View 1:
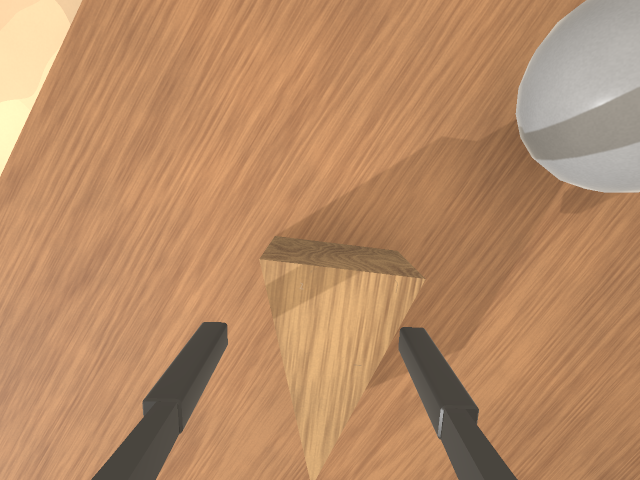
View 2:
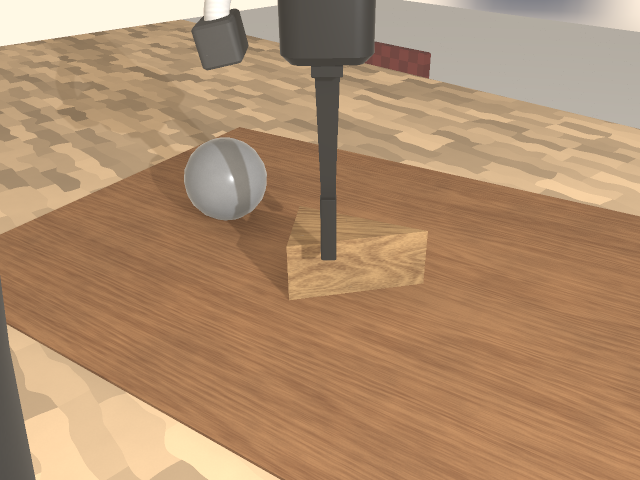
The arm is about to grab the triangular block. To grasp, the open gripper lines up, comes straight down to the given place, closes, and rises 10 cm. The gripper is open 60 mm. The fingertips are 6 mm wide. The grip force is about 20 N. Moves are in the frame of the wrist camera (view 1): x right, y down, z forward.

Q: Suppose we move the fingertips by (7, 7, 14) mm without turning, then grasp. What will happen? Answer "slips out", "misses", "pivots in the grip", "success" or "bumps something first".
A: success

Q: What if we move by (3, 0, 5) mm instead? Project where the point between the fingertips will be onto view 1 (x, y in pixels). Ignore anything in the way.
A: (321, 332)

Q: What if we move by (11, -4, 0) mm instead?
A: (345, 325)

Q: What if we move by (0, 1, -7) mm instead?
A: (313, 346)

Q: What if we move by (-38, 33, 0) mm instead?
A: (204, 429)

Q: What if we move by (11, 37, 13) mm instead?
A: (341, 420)

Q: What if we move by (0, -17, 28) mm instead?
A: (314, 280)
